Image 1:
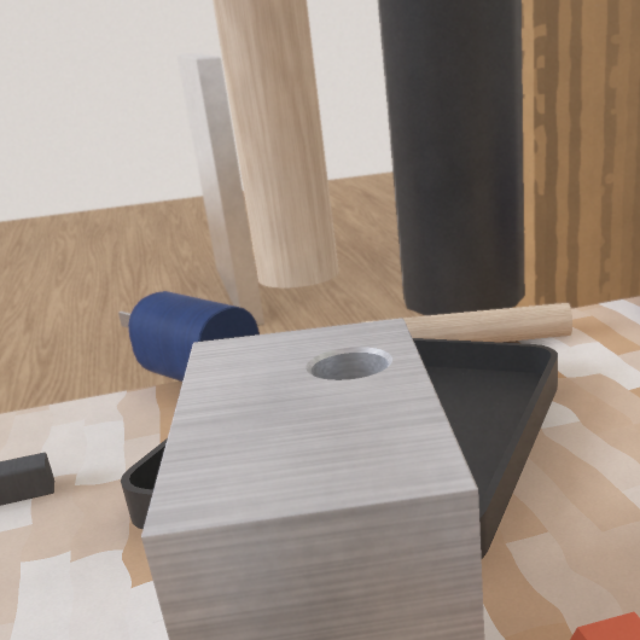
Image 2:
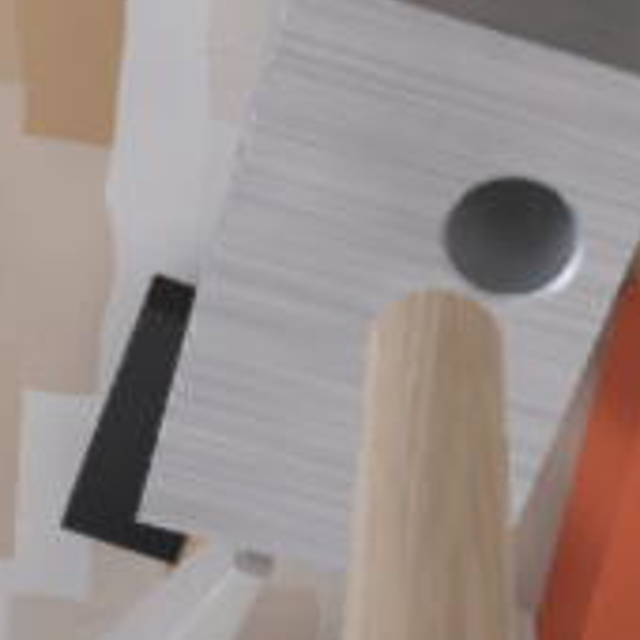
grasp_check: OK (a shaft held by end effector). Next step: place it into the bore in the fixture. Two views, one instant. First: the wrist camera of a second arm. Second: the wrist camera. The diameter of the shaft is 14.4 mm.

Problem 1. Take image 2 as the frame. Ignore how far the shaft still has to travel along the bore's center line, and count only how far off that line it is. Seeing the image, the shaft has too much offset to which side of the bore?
The left
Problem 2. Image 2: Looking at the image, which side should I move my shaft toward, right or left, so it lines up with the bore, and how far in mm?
Right, 8.6 mm
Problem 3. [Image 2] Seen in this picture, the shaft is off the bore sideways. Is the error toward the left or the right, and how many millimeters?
Toward the left, 8.6 mm
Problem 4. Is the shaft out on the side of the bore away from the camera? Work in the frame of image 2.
Yes
